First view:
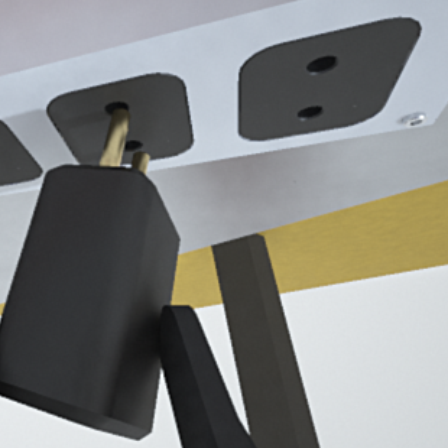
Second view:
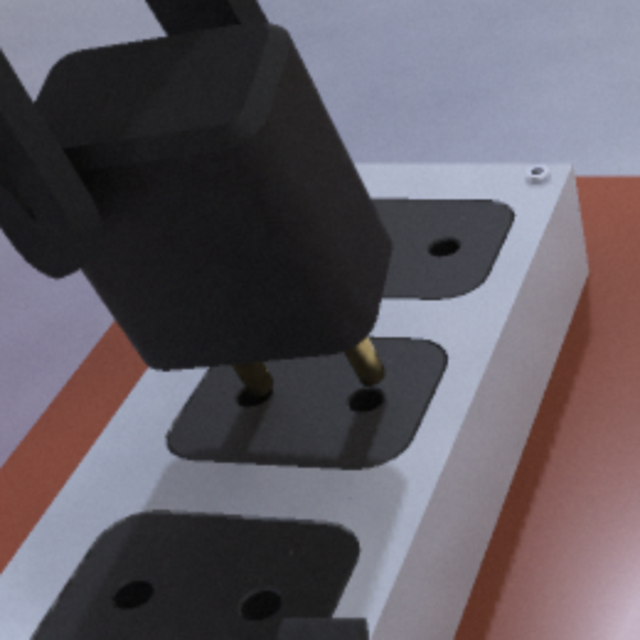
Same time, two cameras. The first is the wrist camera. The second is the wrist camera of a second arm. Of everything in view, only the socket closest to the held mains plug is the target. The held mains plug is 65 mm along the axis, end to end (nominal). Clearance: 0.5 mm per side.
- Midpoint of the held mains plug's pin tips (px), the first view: [132, 134]
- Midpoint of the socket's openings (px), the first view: [124, 128]
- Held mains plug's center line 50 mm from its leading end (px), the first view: [87, 338]
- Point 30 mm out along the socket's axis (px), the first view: [138, 243]
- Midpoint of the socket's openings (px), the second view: [309, 397]
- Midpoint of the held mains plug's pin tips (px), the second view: [317, 382]
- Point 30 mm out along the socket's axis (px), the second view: [269, 234]
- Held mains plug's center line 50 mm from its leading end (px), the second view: [188, 162]
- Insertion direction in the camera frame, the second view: [0.15, 0.90, 0.42]
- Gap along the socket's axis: 1.6 mm
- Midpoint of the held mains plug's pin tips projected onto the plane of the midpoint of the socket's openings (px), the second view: [319, 390]
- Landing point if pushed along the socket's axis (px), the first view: [131, 129]
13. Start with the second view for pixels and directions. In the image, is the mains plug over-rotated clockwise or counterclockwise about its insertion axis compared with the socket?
counterclockwise
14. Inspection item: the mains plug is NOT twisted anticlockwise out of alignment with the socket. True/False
False
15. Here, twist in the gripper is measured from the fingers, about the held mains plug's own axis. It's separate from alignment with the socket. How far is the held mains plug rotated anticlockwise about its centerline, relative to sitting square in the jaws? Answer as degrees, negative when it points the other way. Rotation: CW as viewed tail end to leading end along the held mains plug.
26
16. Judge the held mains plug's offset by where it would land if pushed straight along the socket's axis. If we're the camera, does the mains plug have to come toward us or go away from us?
toward us
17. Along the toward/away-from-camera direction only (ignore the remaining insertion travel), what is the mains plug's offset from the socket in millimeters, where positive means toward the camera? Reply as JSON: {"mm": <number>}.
{"mm": -1.0}
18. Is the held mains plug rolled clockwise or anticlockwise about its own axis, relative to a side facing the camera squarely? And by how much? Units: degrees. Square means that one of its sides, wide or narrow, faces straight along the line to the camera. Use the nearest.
Clockwise, 35°
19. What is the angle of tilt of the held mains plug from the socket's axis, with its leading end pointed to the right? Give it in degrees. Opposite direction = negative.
12
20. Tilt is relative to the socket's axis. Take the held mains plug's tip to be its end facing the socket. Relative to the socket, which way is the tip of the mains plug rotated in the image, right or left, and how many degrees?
Right, 12 degrees
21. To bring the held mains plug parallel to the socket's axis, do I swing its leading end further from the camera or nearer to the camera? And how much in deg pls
Nearer, 12°
